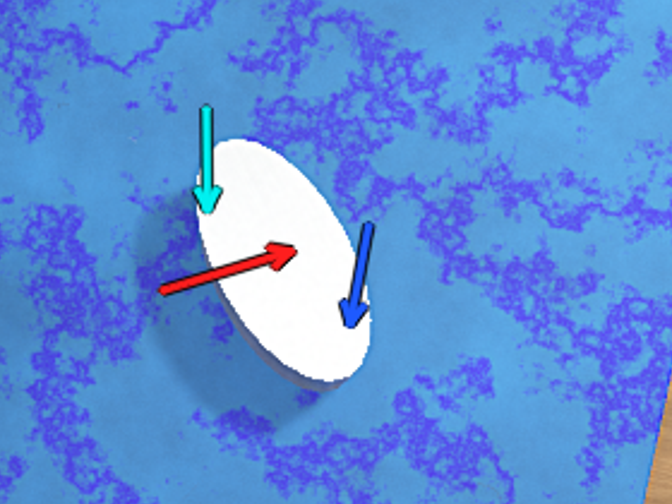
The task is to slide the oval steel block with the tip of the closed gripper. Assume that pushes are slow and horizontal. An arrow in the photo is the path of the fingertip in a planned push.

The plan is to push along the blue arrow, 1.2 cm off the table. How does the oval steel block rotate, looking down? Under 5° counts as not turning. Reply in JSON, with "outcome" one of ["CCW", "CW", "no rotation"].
{"outcome": "CW"}
